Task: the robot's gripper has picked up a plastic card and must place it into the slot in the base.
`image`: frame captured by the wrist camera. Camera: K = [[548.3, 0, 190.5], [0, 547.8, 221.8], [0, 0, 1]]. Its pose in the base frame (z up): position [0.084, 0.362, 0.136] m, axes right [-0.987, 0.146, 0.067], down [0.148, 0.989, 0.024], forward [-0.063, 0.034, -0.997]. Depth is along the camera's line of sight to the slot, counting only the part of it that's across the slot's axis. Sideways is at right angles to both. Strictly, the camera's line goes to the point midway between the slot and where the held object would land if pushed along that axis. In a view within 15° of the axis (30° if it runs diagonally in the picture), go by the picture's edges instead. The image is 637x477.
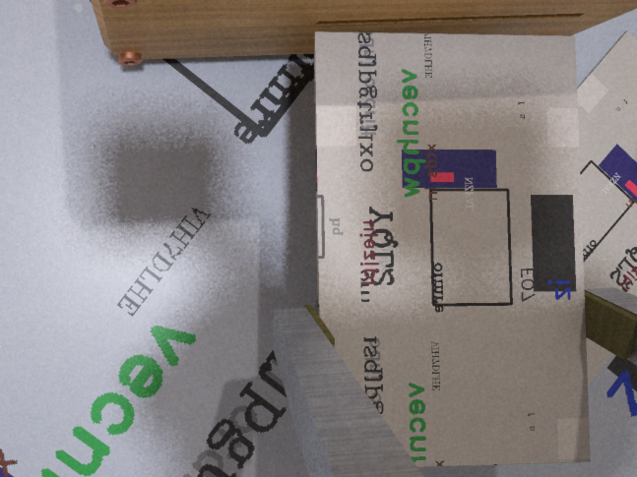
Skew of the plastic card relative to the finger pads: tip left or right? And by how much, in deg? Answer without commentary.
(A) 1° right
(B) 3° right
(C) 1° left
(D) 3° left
B
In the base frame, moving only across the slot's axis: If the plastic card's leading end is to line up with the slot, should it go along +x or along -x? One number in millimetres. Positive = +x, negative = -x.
-1
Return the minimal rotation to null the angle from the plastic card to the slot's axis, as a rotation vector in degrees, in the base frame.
[-4, 0, 3]
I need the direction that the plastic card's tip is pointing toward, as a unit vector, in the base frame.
[-0.15, -0.99, -0.07]
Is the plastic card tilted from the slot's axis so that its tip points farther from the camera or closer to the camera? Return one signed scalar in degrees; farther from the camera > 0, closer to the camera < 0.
+5
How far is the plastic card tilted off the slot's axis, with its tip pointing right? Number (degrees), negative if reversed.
+1
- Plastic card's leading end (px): (445, 34)
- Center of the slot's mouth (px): (451, 19)
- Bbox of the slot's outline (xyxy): [315, 13, 585, 25]
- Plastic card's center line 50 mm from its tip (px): (452, 281)
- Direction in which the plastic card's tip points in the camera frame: [-0.01, -1.00, 0.04]
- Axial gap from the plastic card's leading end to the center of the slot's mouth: 3 mm
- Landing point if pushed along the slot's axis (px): (445, 20)
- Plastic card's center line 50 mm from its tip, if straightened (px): (455, 279)
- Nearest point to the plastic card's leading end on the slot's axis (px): (451, 33)
